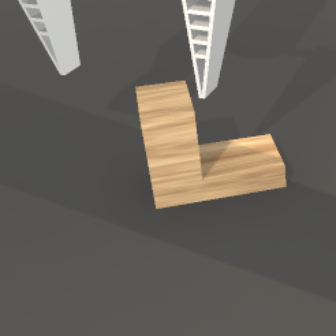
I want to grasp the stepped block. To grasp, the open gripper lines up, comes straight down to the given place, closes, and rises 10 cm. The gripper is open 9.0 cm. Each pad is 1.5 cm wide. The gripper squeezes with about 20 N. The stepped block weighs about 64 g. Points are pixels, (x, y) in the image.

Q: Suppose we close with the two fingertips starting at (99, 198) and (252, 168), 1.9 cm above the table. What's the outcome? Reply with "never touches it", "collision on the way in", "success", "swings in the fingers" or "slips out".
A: success
